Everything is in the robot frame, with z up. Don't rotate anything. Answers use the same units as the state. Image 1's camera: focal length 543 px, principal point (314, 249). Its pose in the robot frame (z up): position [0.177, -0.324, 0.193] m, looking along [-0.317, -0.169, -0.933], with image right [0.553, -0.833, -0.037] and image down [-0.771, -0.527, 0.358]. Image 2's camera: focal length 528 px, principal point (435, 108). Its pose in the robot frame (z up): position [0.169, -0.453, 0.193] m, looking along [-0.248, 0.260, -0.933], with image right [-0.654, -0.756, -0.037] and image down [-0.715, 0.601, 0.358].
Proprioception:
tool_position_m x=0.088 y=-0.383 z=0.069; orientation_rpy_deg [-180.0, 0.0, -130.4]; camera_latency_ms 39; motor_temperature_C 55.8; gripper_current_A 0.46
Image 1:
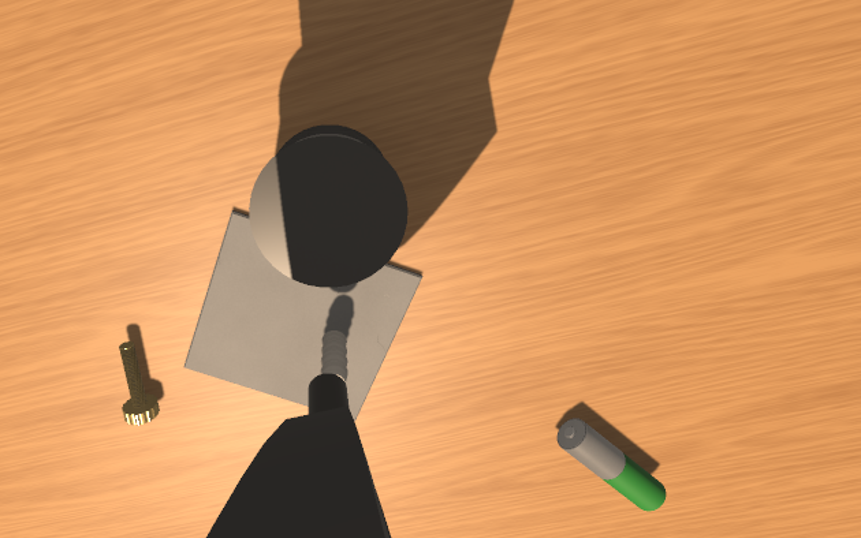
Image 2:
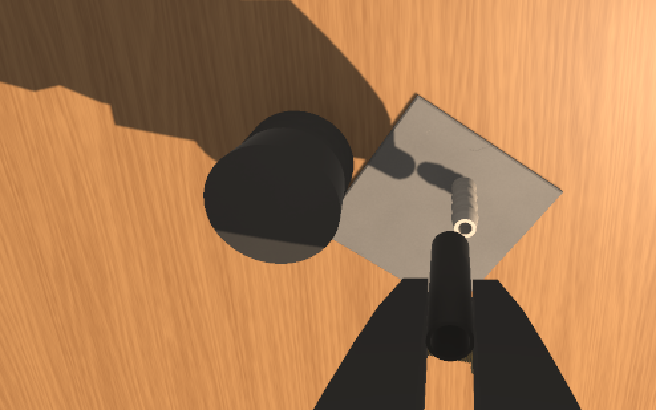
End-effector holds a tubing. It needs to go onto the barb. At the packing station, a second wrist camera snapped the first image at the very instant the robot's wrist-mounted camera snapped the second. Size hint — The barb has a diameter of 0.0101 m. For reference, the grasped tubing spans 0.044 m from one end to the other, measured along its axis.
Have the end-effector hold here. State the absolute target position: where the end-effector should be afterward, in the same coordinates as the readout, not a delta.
x=0.088 y=-0.383 z=0.069
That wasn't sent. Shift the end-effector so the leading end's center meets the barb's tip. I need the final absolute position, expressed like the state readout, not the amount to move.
x=0.085 y=-0.387 z=0.059
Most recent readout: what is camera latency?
39 ms
